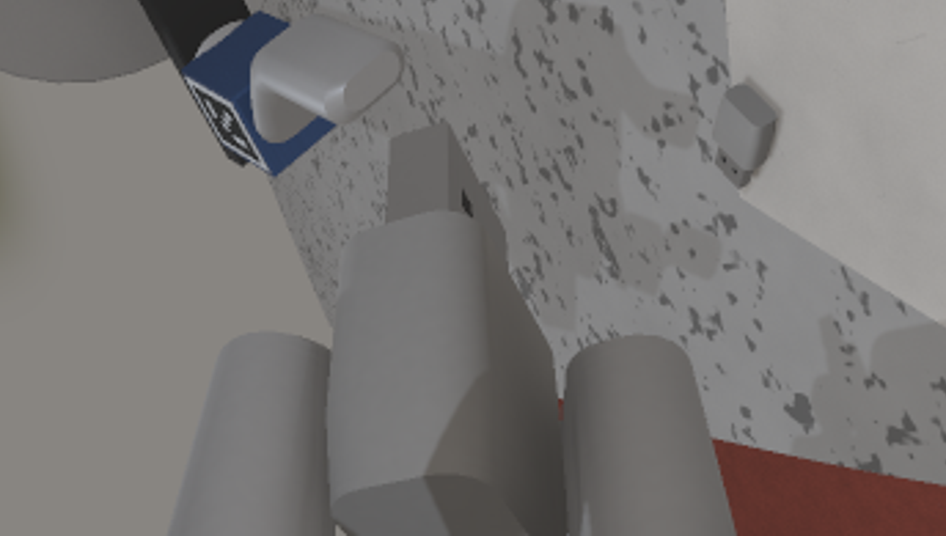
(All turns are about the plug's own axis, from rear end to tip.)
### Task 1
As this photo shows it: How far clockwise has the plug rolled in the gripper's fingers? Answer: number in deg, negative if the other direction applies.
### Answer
-22
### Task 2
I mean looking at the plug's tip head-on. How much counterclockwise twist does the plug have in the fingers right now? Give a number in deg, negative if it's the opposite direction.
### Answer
-22
